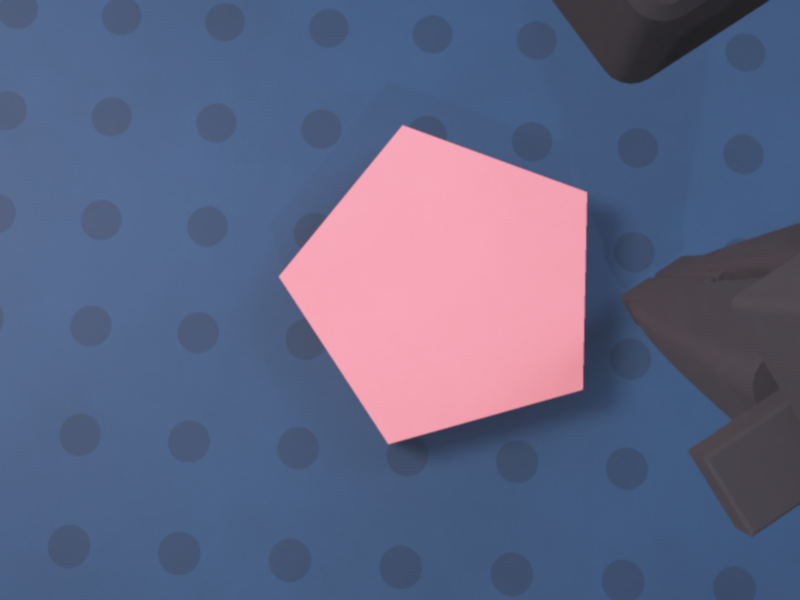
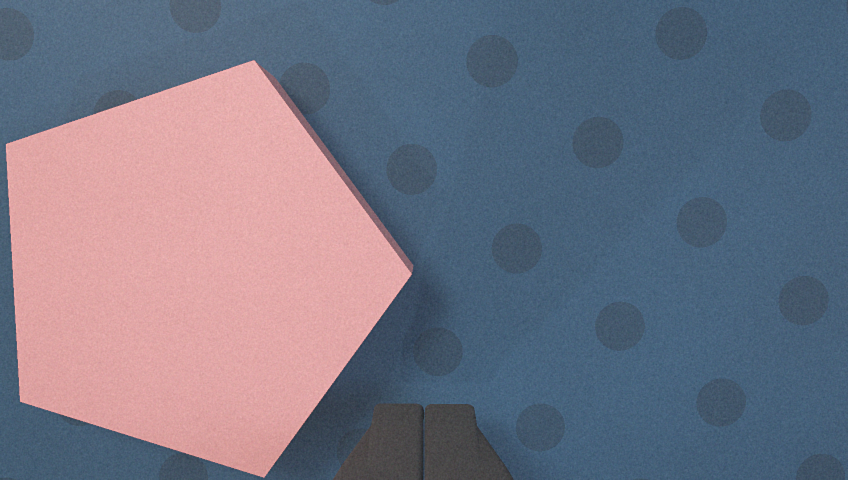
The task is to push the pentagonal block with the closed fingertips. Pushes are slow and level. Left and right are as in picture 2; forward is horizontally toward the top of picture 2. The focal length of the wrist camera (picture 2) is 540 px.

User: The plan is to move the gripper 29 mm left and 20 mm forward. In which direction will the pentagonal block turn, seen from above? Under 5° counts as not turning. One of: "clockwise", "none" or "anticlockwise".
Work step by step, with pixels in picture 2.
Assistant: The push goes from (424, 423) to (288, 330).
In picture 2, it goes mostly left.
The center of mass is at (206, 270). Projected to the push's height, it's at (199, 272).
The push's line passes through the center of mass.
Pushing left, through the center of mass, slides it with almost no turn.
Answer: none
